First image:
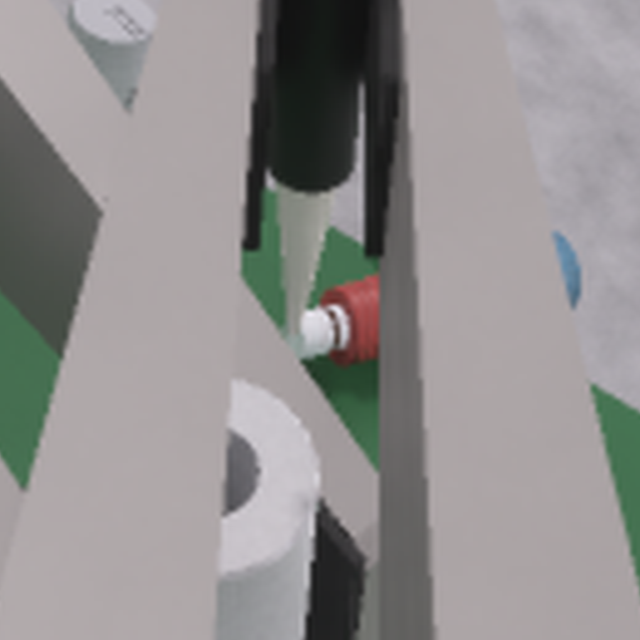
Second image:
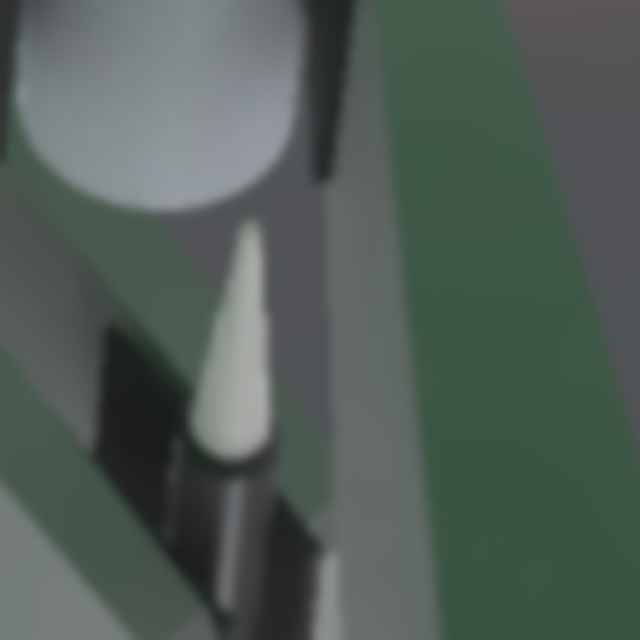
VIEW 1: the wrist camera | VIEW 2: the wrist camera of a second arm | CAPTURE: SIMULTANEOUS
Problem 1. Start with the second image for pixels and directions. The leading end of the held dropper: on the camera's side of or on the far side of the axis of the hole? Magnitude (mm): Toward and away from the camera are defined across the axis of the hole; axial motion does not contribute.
Far side, 1.4 mm

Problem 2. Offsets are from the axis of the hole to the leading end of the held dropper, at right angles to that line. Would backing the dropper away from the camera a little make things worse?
Yes

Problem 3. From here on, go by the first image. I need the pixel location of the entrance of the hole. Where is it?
[210, 470]

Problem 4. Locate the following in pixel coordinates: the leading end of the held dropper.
[294, 330]

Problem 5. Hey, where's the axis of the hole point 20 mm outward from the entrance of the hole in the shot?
[224, 281]

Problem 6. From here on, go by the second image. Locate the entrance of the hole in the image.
[155, 101]

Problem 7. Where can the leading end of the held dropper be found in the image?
[251, 228]

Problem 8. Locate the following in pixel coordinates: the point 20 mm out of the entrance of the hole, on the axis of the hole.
[134, 340]

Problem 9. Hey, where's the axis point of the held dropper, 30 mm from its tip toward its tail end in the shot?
[215, 561]

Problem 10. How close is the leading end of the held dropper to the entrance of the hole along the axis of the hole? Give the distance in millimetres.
10.8 mm

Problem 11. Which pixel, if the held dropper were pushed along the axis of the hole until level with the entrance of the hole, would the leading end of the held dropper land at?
[265, 97]

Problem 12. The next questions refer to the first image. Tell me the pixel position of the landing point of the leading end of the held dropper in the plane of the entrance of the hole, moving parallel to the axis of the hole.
[285, 428]

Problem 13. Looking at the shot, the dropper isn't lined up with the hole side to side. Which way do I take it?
Left

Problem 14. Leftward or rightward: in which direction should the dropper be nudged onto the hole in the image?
Leftward

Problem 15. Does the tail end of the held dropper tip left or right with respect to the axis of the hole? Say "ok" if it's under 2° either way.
ok
